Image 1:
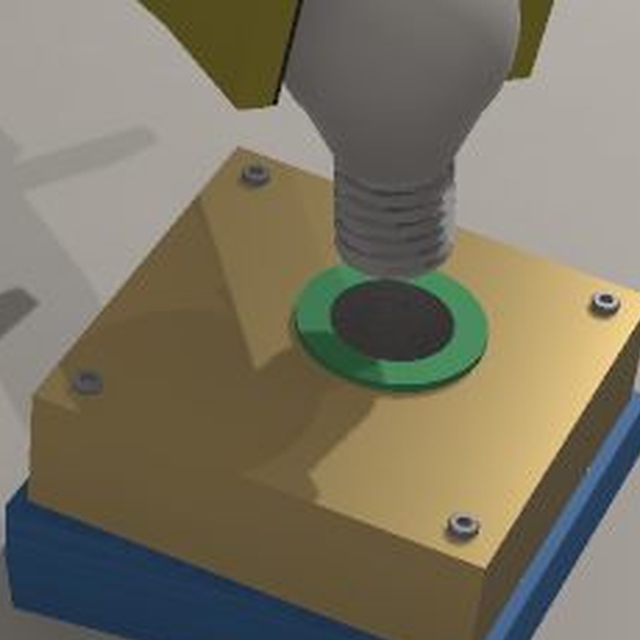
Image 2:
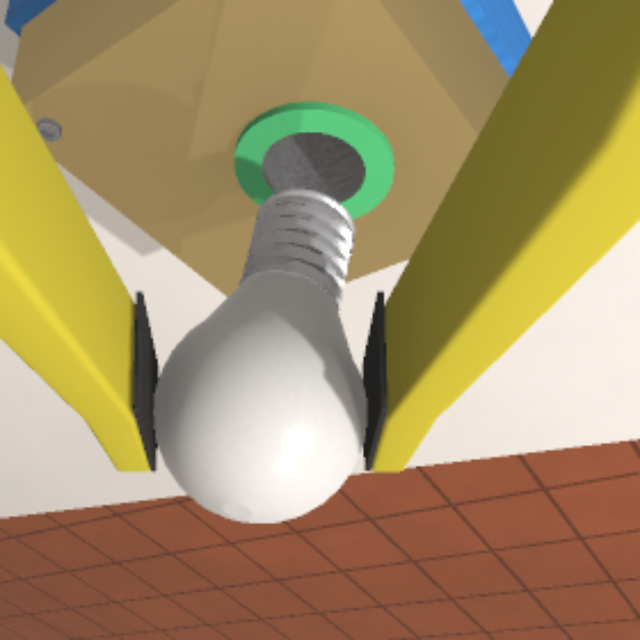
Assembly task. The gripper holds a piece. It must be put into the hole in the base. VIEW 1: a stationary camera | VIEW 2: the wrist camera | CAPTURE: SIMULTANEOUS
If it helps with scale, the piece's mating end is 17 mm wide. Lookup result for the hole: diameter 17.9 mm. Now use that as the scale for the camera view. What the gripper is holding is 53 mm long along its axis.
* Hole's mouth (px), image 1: (392, 320)
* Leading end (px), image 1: (394, 244)
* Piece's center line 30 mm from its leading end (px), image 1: (393, 65)
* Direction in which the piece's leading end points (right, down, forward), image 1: [-0.03, 0.68, 0.74]
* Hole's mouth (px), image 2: (313, 171)
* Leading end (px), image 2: (307, 223)
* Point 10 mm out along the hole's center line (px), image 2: (308, 221)
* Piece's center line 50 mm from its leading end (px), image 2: (242, 490)
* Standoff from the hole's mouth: 12 mm
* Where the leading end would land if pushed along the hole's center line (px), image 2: (313, 162)
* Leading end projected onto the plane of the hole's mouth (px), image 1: (385, 311)
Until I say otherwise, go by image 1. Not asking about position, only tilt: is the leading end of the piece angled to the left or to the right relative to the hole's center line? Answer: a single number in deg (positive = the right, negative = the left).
+7
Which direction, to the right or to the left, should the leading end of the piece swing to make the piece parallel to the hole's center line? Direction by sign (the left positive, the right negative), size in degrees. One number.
+7
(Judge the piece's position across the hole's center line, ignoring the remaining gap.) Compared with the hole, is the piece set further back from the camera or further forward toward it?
Further back
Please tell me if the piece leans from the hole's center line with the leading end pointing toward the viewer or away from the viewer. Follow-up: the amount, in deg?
Away, 1 degree
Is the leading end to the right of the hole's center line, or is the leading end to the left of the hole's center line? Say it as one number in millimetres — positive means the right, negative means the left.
-1
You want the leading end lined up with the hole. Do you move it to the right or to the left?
Right
